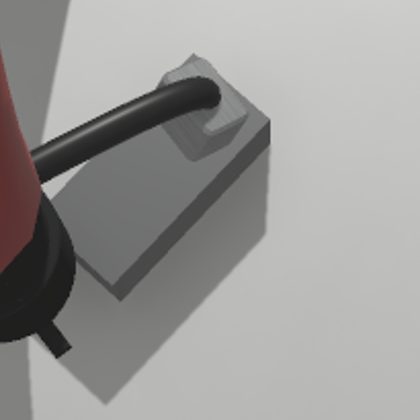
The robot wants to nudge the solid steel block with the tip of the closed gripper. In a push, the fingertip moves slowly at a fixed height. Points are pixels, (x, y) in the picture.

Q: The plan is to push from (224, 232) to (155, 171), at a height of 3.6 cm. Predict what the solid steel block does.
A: It slides along with almost no turn.
